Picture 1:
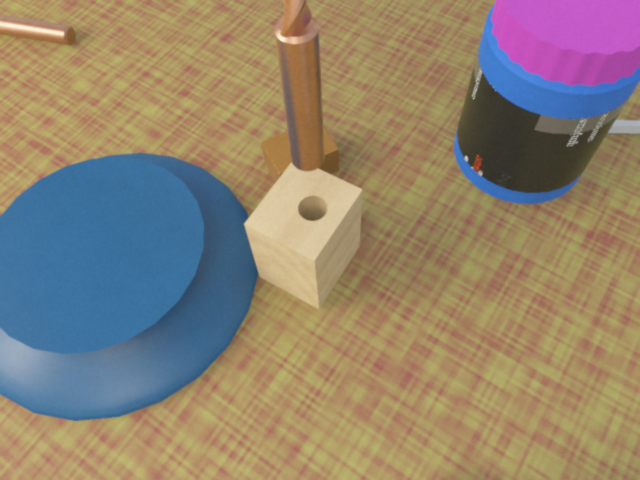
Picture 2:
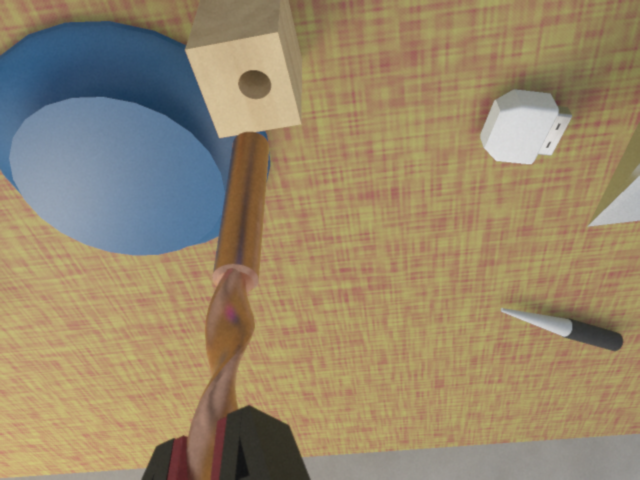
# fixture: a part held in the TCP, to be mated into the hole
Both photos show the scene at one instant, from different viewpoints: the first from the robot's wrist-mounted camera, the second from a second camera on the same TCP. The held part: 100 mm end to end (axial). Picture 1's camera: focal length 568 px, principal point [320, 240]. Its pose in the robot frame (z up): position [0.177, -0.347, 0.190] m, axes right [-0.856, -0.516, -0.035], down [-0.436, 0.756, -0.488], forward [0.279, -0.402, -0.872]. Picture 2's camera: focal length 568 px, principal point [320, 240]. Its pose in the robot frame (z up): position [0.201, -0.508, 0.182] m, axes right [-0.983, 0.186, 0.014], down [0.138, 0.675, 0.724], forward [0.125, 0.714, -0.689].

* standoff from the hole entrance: 27 mm
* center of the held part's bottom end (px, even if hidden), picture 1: [308, 159]
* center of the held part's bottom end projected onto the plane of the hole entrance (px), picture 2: [257, 87]
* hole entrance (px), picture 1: [312, 208]
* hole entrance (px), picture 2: [254, 84]
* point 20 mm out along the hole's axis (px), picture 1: [309, 170]
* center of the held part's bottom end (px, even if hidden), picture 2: [251, 144]
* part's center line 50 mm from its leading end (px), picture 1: [294, 4]
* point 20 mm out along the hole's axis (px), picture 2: [249, 126]
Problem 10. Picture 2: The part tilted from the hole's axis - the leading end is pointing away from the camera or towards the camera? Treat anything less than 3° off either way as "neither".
neither
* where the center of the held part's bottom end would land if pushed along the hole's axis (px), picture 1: [312, 211]
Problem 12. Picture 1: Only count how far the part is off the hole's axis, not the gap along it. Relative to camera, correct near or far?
Far
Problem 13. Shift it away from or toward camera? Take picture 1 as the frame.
Away
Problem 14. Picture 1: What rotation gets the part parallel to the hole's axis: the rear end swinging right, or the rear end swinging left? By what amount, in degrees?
0°
